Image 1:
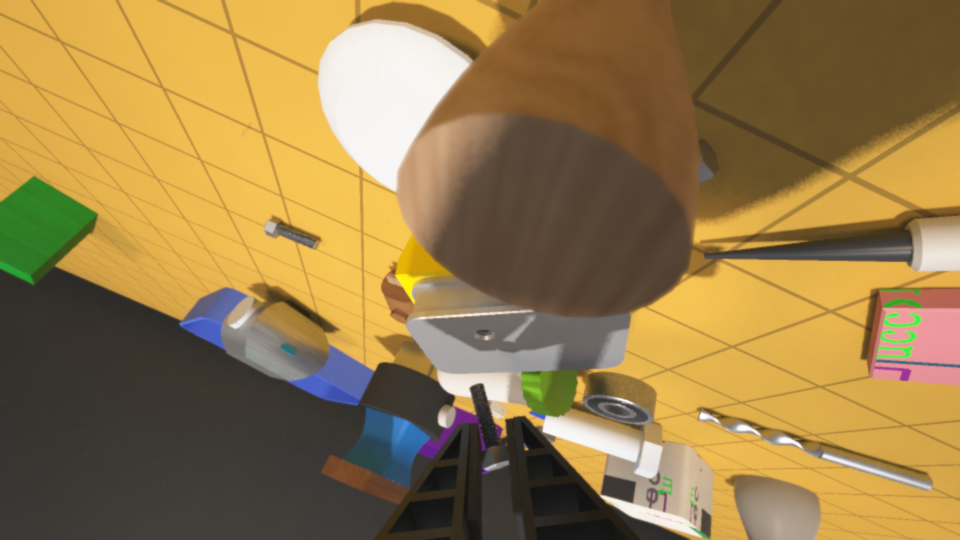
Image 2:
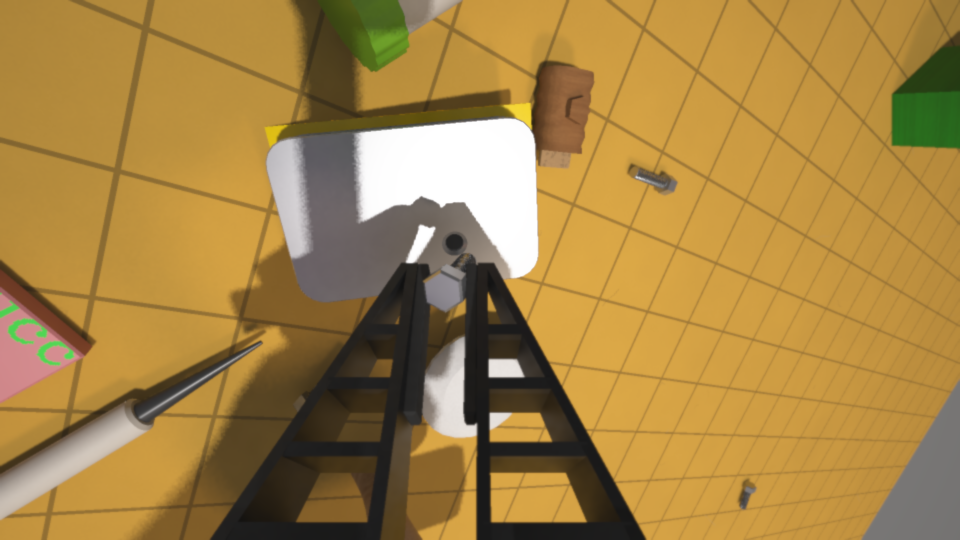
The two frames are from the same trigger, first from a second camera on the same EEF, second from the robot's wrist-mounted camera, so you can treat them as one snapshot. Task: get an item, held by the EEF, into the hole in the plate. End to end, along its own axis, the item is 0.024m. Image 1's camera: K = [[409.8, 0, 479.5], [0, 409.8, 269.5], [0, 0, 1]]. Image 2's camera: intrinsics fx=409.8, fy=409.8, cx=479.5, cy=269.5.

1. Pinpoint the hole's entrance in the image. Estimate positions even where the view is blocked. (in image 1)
(484, 334)

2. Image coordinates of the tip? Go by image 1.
(476, 385)

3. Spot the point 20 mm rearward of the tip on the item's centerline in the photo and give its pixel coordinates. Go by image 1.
(495, 453)

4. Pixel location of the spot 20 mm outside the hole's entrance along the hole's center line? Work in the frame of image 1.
(481, 394)

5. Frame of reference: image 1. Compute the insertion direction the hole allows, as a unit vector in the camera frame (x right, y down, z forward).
[0.05, -0.81, 0.58]

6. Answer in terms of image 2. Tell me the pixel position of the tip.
(467, 261)

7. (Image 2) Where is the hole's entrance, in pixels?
(454, 243)

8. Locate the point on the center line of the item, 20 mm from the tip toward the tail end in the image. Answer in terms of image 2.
(446, 286)

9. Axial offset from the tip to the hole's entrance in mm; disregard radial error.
17 mm

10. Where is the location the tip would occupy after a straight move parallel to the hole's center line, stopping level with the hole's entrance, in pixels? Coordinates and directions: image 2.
(461, 241)

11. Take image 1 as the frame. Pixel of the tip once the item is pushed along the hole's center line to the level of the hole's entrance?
(478, 335)

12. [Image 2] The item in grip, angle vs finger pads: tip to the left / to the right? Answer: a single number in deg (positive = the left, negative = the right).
-10.2

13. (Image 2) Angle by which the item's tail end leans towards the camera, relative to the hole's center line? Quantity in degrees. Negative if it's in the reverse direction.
9.8

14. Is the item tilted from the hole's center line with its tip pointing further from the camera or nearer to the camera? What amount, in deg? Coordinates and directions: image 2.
Further, 9.8°

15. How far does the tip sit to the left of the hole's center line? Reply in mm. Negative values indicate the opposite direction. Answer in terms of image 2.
-2

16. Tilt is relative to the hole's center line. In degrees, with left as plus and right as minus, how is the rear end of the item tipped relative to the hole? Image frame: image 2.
+16.0°

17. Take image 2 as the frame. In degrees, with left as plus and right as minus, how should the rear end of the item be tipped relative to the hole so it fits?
-16.0°
